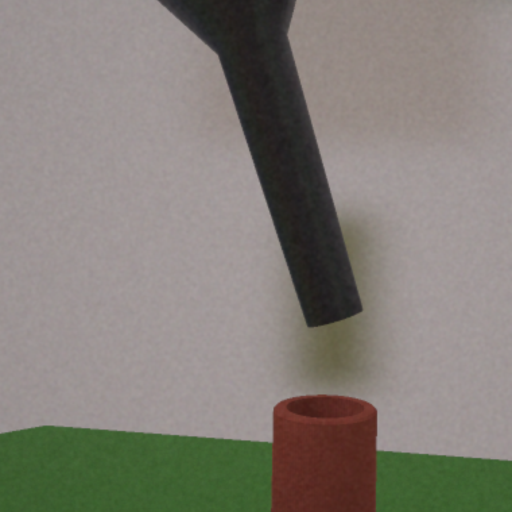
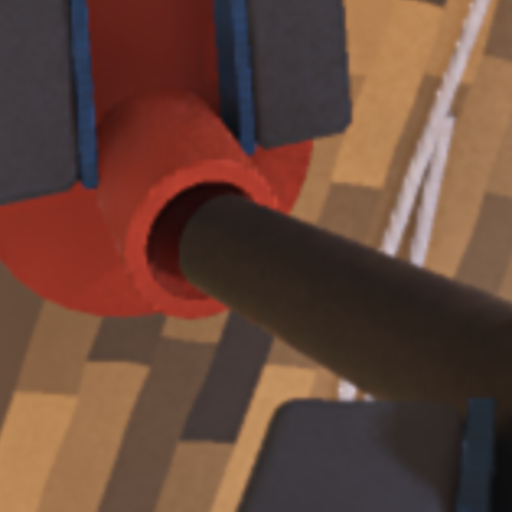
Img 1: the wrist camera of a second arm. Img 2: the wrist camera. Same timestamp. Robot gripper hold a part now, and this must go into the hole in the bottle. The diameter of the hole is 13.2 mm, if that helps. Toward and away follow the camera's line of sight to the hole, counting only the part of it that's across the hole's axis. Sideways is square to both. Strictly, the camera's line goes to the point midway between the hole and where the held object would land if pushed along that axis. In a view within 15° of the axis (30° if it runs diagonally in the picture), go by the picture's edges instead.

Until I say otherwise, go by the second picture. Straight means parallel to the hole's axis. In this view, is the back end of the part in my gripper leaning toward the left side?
No
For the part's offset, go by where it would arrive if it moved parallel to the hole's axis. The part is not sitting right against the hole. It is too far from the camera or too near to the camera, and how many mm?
Too near to the camera, by 5.5 mm.
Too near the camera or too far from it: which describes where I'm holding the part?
Too near the camera.
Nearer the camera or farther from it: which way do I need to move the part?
Farther from it.
